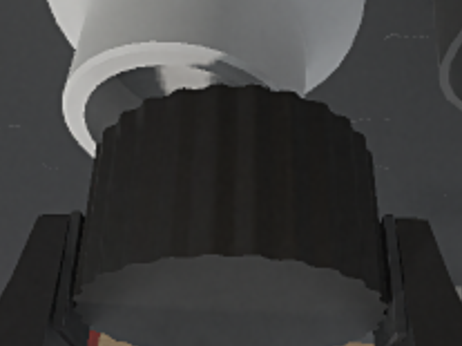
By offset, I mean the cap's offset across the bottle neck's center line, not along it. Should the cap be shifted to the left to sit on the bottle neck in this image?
Yes

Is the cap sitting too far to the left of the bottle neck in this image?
No

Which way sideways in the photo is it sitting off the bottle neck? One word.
right

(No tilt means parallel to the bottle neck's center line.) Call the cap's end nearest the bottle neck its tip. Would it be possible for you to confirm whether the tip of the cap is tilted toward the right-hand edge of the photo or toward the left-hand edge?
It is tilted toward the left-hand edge.
